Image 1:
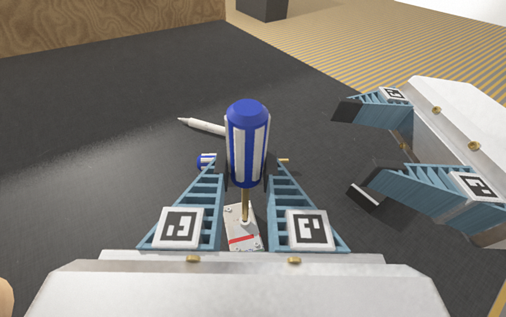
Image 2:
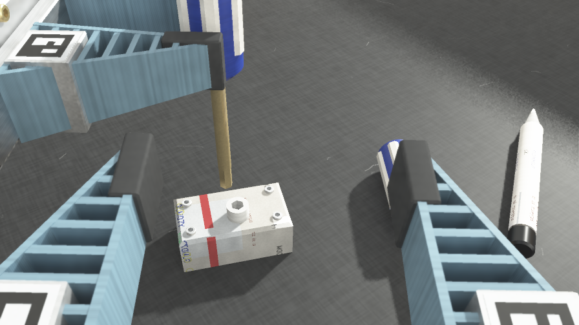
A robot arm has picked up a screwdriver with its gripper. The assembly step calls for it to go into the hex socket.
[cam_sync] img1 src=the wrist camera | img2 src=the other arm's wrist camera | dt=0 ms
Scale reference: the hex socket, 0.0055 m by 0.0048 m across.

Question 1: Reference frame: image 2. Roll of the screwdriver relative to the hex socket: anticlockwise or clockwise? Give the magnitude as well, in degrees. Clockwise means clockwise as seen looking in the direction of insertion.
clockwise, 15°
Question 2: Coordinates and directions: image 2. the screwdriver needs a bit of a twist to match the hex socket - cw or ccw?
ccw
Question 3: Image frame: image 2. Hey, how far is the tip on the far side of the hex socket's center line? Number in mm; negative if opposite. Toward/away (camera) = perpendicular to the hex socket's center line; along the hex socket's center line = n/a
+1
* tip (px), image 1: (245, 218)
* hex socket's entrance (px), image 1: (244, 219)
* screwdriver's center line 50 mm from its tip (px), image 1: (245, 181)
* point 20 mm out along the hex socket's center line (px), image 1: (245, 208)
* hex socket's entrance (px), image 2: (237, 204)
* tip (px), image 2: (226, 185)
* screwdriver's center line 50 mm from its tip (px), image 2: (216, 79)
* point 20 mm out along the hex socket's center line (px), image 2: (234, 169)
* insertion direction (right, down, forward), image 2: [-0.01, 0.74, 0.67]
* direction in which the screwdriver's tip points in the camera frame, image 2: [-0.01, 0.74, 0.67]
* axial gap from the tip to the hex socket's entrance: 11 mm
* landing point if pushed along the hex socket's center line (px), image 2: (228, 204)
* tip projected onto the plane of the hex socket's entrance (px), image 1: (244, 224)
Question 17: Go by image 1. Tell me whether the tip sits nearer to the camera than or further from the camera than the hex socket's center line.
nearer
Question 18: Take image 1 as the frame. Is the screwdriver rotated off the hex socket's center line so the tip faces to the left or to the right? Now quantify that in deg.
0°
